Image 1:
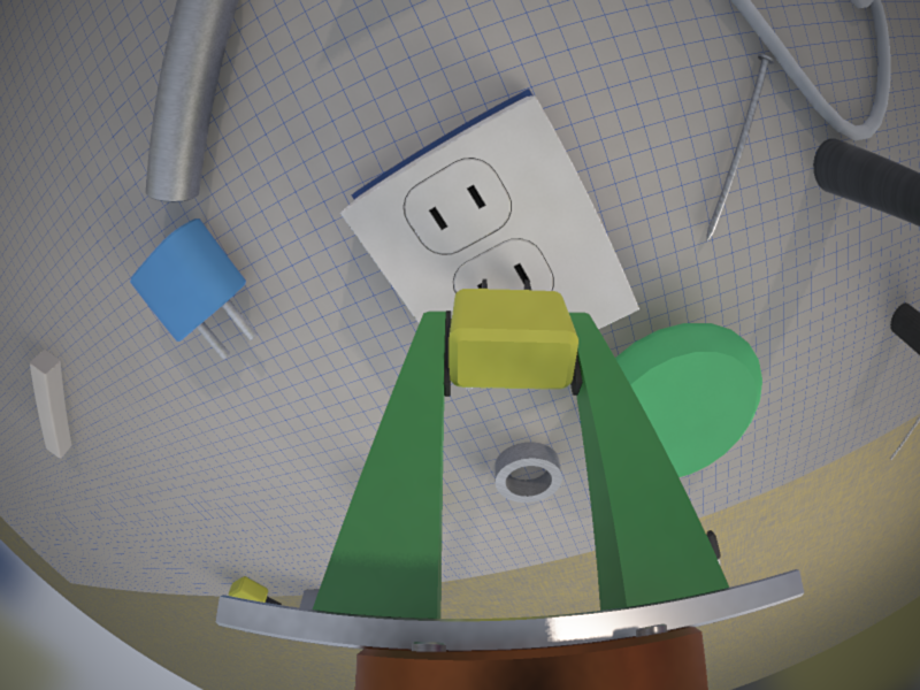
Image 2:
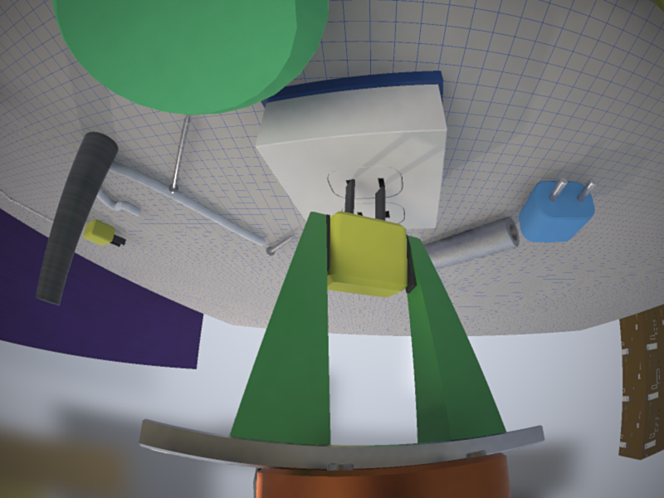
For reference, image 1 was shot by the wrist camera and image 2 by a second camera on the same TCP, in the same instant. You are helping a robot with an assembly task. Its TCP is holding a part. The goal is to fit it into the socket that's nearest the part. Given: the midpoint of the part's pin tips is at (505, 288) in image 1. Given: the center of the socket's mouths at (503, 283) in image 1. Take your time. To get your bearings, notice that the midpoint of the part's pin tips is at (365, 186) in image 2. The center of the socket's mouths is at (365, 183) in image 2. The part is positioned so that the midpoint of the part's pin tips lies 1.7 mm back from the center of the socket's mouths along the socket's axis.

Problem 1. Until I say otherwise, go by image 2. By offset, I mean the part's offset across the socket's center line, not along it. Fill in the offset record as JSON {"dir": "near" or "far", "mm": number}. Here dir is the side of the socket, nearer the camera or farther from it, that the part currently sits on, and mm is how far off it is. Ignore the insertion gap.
{"dir": "near", "mm": 1}
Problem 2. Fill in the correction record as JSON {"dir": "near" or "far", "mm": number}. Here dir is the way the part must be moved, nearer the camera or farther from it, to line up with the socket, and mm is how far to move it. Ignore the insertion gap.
{"dir": "far", "mm": 1}
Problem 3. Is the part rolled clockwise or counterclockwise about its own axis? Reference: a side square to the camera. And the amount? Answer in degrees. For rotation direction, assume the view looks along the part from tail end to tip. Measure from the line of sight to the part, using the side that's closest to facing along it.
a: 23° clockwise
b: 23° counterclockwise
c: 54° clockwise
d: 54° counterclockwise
a
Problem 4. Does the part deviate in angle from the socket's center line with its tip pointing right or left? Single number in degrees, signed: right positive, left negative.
0
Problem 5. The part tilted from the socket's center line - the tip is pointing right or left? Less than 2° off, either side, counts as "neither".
neither
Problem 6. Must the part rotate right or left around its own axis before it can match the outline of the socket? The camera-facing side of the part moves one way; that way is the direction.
left
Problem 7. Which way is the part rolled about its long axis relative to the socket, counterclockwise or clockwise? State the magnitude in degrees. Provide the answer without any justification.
31° clockwise
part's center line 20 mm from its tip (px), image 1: (508, 319)
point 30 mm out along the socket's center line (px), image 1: (509, 331)
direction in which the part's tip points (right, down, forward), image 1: [0.05, -0.51, 0.86]
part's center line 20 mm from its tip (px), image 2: (364, 232)
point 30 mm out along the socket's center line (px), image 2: (363, 254)
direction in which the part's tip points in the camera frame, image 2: [0.06, -0.93, 0.36]
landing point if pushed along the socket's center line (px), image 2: (365, 182)
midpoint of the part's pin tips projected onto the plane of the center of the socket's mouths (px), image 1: (505, 286)
